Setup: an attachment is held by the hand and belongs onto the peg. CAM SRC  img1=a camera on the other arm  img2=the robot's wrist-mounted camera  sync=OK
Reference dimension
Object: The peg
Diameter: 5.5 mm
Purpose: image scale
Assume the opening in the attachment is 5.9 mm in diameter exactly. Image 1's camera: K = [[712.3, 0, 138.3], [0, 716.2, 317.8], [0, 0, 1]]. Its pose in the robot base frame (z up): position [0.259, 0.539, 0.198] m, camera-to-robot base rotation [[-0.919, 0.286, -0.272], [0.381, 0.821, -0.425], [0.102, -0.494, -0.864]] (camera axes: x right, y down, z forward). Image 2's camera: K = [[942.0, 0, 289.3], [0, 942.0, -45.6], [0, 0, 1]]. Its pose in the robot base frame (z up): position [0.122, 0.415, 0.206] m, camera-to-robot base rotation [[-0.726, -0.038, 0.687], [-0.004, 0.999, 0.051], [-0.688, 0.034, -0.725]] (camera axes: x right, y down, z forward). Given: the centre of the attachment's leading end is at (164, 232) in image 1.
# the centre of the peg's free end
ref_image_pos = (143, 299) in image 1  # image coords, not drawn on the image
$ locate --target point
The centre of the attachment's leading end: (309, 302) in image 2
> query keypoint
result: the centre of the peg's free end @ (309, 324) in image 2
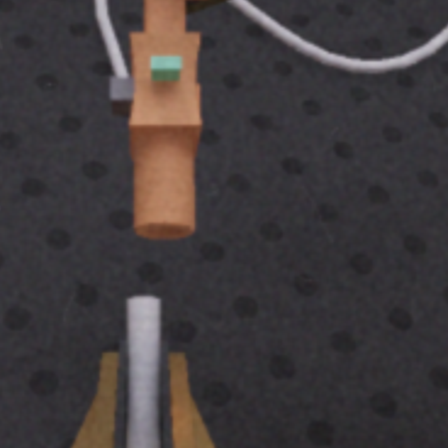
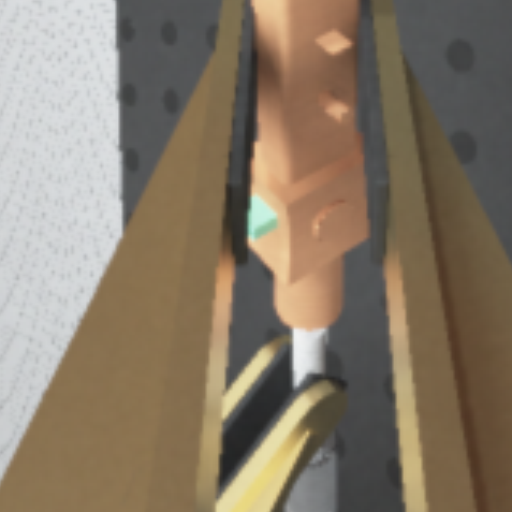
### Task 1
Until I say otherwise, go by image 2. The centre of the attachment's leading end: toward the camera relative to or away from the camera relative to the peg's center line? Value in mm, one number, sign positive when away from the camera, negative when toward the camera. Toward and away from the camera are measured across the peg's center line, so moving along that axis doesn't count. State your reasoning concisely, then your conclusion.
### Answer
Image 2: leading end at (309, 302), peg at (309, 324)
Image 1: leading end at (164, 232), peg at (143, 299)
Let g be the gap along the axis, d the offset away from image 2's camera, and s the offset to the right in image 2
s ≈ 0.0 mm
In image 2 it looks 3.2 mm out along the axis: 0.59 g + 0.81 d = 3.2
In image 1 it looks 11.6 mm out along the axis: 0.99 g - 0.1 d - 0.13 s = 11.6
Solving: g = 11.3 mm, d = -4.3 mm
Final answer: -4.3
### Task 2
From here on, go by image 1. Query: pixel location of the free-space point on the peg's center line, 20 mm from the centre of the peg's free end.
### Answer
(144, 187)
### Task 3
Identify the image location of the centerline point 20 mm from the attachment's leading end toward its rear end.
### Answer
(164, 120)
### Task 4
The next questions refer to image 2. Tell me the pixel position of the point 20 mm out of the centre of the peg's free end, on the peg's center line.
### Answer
(309, 242)
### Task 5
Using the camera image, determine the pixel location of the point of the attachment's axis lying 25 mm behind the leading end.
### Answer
(308, 187)
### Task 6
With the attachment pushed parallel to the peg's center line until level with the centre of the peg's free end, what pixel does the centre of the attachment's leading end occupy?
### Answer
(309, 348)
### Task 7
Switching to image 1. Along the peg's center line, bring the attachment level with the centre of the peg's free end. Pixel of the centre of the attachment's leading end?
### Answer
(164, 297)
